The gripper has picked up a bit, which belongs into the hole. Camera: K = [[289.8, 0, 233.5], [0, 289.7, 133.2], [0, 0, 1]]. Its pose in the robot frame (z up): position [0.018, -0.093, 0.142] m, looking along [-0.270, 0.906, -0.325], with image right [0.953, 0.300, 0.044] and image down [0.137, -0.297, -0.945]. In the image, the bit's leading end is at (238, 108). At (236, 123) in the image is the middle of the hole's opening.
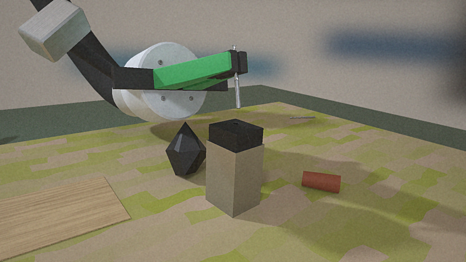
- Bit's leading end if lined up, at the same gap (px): (236, 108)
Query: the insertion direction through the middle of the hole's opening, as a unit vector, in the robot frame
[0.00, 0.00, -1.00]
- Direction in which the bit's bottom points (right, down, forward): [0.07, 1.00, 0.04]
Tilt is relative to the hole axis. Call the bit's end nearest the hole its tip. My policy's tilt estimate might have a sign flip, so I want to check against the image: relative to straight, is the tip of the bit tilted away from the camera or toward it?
The tip is tilted toward the camera.
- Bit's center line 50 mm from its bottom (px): (234, 47)
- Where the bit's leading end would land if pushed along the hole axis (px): (238, 123)
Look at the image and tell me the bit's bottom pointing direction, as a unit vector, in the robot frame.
[0.20, -0.24, -0.95]
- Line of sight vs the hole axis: 73°
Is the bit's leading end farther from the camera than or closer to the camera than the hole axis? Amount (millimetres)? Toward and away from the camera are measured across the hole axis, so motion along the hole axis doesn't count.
Unclear from this view: probably between 6.0 mm closer and 7.0 mm farther. A closer look or another angle would help.
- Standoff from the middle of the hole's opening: 13.2 mm
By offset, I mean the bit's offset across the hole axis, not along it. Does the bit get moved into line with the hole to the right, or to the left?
left
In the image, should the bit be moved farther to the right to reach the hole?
No
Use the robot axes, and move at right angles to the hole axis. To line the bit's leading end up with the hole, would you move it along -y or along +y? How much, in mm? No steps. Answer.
+y, 1.1 mm
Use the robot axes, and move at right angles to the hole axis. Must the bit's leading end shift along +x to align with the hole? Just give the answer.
No
